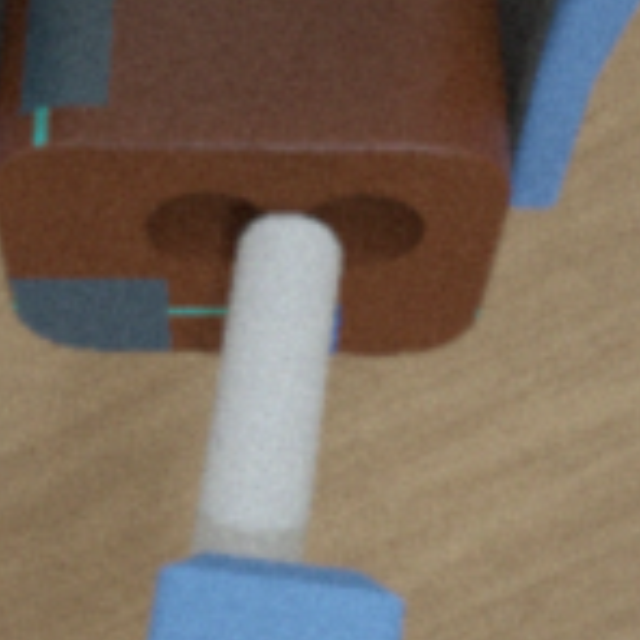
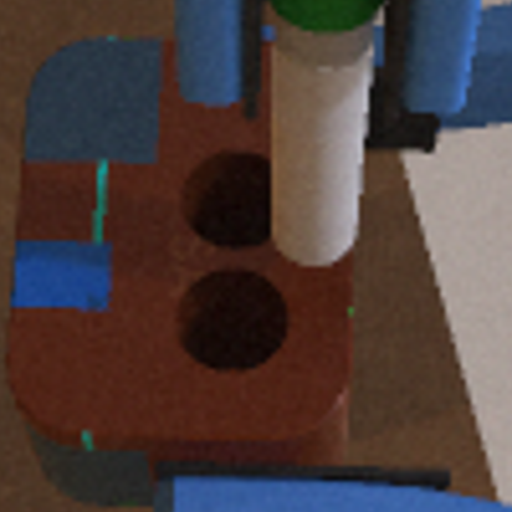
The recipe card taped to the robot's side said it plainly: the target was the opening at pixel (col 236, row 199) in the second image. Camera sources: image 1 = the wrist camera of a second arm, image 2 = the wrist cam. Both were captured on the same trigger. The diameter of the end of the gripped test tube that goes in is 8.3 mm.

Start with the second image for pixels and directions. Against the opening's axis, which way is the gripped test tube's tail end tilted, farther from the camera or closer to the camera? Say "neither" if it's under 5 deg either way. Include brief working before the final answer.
Tip at [313, 233]
30 mm back along its center line: [323, 33]
If it were straight, that would be at [316, 69]
The difference has a component of 36.9 px farther from the camera
At about 10.58 px/mm, that's 36.9 / 10.58 = 3.5 mm
Its tail end leans asin(3.5 / 30) = 7° that way, so its tip points closer to the camera
Answer: Farther

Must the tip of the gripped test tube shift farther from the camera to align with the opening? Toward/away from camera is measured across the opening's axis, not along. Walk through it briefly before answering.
The second image: tip at [313, 233], opening at [236, 199]
The first image: tip at [291, 243], opening at [208, 229]
Let g be the gap along the axis, d the offset away from the second image's camera, and s the offset to the right in the second image
s ≈ 7.5 mm
In the second image it looks -3.7 mm out along the axis: 0.46 g + 0.89 d - 0.04 s = -3.7
In the first image it looks 0.9 mm out along the axis: 0.83 g + 0.04 d - 0.56 s = 0.9
Solving: g = 6.5 mm, d = -7.2 mm
Answer: Yes
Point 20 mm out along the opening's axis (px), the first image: [203, 431]
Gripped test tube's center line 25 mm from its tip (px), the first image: [252, 516]
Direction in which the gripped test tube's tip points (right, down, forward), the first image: [0.14, -0.89, 0.43]
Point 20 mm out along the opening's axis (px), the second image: [230, 97]
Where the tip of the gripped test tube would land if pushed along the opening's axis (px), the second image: [312, 262]
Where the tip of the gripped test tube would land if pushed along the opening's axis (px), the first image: [291, 177]

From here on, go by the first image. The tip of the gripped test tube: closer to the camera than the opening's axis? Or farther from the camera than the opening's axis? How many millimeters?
Closer, 7.8 mm
